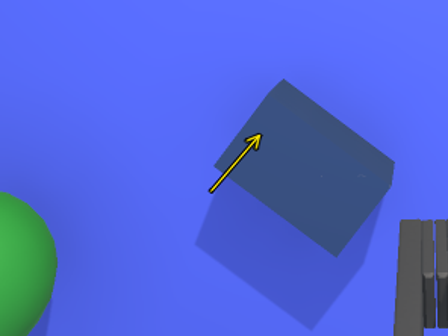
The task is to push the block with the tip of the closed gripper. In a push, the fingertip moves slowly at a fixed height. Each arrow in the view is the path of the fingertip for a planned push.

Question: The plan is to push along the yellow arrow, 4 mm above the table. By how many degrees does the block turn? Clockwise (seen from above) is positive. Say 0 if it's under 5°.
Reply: 25
